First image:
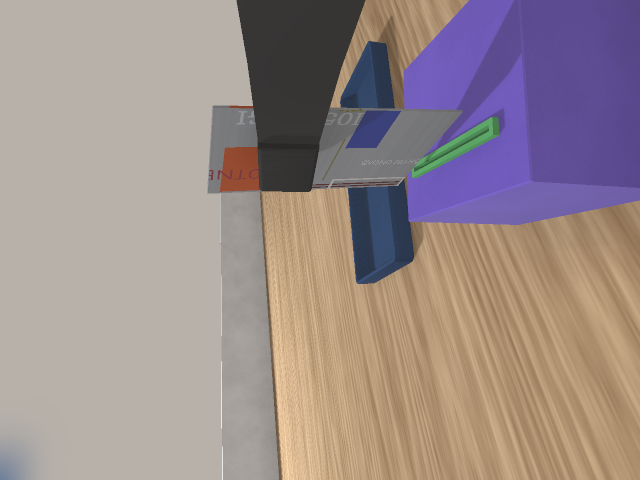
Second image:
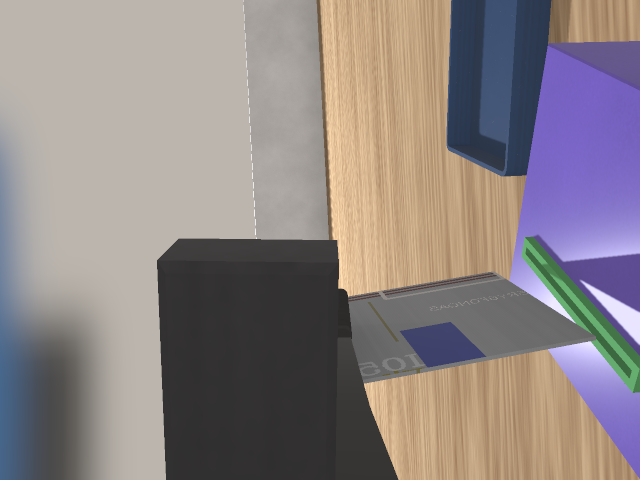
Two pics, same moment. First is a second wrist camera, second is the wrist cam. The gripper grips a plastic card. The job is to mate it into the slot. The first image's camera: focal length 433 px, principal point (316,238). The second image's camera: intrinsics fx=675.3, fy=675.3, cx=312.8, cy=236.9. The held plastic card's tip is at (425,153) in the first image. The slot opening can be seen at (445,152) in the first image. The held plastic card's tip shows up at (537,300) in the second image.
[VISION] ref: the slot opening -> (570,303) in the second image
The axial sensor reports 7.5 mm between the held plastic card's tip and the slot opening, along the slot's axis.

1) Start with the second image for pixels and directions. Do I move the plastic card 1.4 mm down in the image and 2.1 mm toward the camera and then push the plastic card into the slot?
No. Swing the plastic card's tail end 6° up in the image, pivoting on its tip. Roll it 15° clockwise, as seen from its tail end. Then make that move, and guide it straight in.
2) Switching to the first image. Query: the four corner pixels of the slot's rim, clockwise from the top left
(413,167), (488,125), (488,131), (414,172)
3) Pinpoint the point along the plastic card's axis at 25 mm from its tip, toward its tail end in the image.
(369,153)
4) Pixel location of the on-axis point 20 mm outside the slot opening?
(400,148)
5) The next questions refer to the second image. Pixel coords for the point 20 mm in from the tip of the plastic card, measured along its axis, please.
(461,314)
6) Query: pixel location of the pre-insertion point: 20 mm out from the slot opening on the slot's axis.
(493,308)
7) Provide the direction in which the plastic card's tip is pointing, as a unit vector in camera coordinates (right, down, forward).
[0.98, -0.16, 0.11]
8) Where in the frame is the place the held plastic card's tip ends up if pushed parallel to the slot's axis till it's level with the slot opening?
(566,298)
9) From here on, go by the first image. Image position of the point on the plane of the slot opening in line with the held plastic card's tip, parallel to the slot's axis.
(442,154)
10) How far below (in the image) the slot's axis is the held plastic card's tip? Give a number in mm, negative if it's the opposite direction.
0.9
